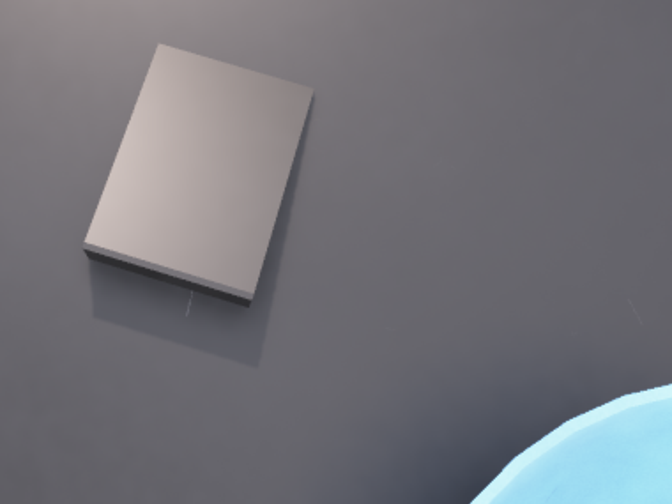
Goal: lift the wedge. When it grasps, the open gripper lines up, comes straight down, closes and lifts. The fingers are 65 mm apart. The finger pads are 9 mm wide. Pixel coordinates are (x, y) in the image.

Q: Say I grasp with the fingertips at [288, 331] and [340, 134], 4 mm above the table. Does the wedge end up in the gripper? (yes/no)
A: no
